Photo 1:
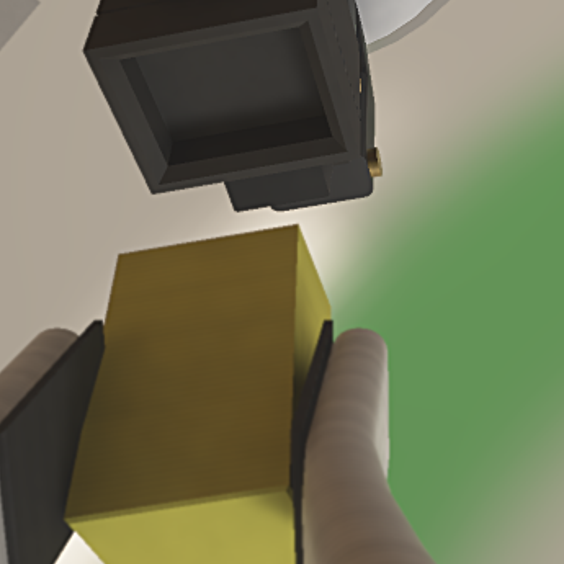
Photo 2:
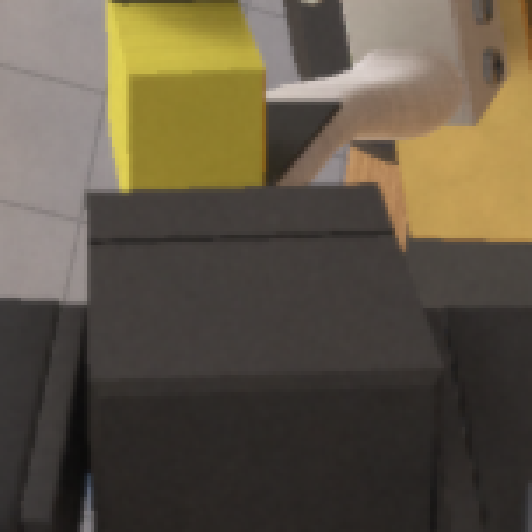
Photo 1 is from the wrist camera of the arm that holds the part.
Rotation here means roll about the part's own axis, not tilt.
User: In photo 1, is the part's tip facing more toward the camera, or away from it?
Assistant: away

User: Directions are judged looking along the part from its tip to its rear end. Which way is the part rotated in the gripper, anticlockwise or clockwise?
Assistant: clockwise

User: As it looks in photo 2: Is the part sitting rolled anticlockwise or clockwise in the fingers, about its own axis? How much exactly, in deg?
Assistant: clockwise, 10°
